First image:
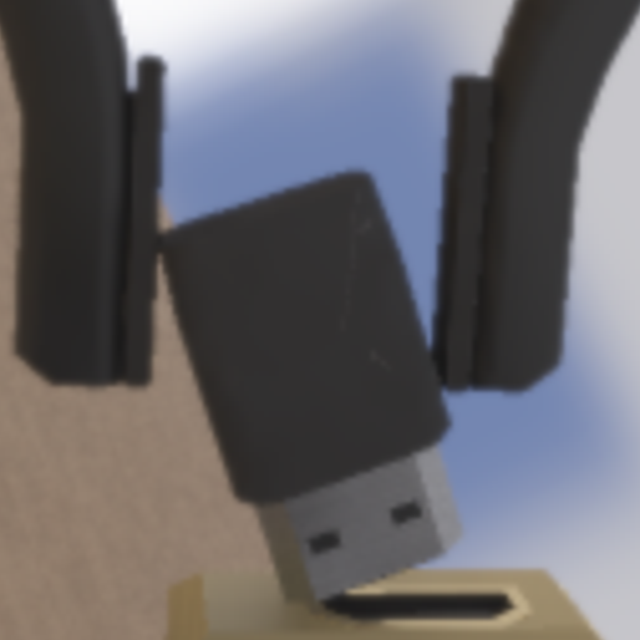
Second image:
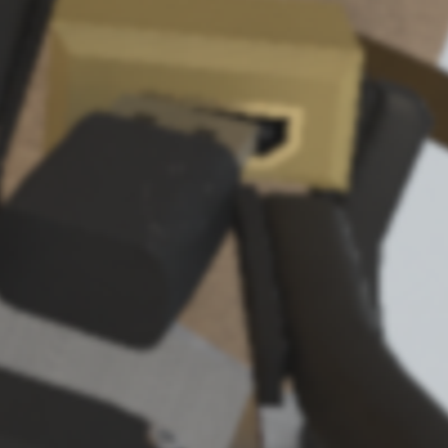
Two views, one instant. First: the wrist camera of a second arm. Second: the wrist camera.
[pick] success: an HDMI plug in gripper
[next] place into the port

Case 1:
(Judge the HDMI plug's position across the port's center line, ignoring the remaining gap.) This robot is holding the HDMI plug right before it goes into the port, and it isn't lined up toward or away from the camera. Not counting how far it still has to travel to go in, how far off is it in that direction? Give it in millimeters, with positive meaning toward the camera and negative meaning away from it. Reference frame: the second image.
+1.8 mm
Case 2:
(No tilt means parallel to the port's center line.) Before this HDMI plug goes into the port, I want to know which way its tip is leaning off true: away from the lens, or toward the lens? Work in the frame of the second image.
Away from the lens
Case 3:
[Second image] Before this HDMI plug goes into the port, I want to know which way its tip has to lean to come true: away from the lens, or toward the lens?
Toward the lens
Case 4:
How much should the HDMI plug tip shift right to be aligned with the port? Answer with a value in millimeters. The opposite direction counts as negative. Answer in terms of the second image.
3.0
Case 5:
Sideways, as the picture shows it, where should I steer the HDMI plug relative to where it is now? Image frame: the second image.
Further right
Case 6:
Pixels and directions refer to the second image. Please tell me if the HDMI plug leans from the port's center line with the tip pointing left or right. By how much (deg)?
Right, 20°
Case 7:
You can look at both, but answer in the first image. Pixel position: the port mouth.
x=420, y=606
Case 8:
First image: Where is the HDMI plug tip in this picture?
x=375, y=568
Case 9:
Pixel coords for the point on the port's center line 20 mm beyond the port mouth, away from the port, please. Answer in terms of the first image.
x=439, y=340
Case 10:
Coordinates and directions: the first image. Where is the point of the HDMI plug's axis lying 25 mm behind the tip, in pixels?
x=276, y=250
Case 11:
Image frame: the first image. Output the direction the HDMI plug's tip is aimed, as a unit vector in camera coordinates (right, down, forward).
[0.28, 0.94, 0.19]
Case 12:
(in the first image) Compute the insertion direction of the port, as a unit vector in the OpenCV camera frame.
[-0.06, 0.99, 0.13]
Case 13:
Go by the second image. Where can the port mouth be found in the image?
x=217, y=131
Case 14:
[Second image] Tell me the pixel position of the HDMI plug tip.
x=187, y=128
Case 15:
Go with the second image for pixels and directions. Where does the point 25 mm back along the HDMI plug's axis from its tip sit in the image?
x=90, y=257
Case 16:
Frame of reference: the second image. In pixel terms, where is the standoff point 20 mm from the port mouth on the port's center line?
x=231, y=244
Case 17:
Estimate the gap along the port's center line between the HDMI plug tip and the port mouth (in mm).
2.4 mm
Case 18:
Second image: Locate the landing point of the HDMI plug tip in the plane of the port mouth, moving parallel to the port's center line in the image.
x=187, y=116
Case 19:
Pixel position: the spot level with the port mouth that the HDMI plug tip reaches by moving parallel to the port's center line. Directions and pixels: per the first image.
x=373, y=599
